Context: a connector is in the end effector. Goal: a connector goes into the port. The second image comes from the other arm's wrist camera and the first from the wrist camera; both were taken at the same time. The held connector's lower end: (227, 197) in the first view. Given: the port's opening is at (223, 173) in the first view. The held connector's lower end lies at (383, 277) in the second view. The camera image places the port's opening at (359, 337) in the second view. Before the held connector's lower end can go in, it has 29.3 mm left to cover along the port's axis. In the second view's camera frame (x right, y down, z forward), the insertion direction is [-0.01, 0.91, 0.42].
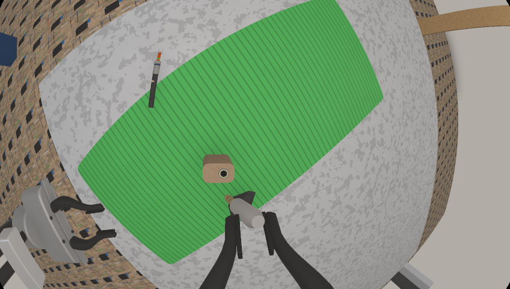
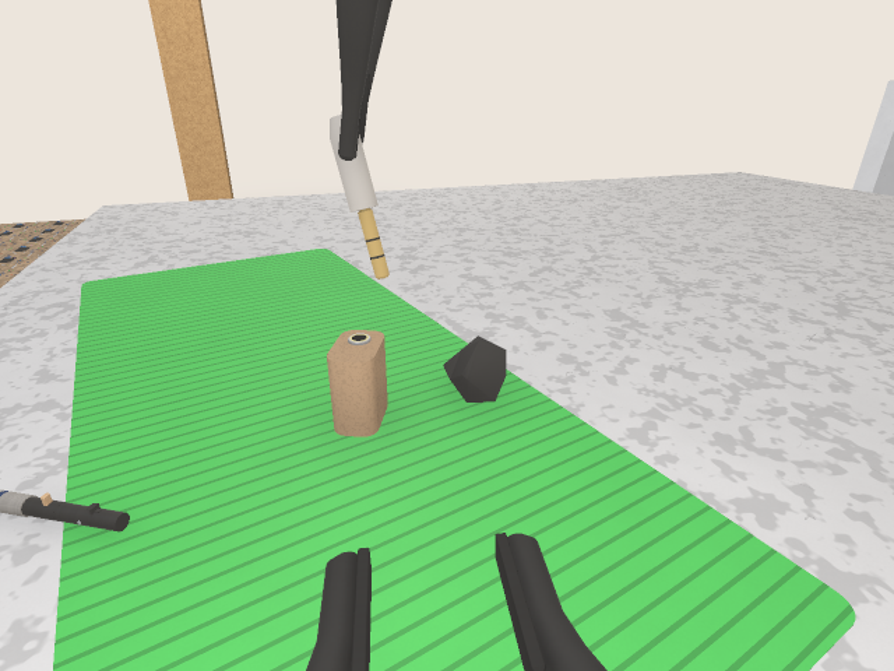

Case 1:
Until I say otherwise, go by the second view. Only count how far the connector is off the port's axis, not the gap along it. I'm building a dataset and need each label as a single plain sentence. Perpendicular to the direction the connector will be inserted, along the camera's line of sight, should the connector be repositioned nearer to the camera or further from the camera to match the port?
It should be repositioned further from the camera.
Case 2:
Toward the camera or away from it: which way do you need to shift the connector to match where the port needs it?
Away
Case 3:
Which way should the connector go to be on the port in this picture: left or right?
left
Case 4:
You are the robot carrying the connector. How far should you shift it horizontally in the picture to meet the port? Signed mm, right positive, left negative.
-12.2 mm
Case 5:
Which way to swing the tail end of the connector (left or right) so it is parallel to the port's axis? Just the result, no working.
Right
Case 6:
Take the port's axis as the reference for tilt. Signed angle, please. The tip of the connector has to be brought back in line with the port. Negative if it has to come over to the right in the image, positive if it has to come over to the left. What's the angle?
12°
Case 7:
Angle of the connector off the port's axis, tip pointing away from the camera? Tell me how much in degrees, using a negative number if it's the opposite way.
-12
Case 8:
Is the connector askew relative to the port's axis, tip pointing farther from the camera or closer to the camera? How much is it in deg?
Closer, 12 degrees
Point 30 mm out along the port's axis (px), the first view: (226, 185)
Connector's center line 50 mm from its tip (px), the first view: (247, 213)
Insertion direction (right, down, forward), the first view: [-0.25, -0.19, 0.95]
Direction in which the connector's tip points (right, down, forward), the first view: [-0.39, 0.07, 0.92]
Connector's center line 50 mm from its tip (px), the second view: (351, 160)
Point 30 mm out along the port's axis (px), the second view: (354, 275)
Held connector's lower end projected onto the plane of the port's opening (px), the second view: (386, 338)
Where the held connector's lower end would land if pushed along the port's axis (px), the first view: (224, 184)
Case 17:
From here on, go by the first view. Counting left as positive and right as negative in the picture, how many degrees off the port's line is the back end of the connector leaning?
-11°
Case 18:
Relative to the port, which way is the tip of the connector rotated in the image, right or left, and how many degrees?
Left, 11 degrees
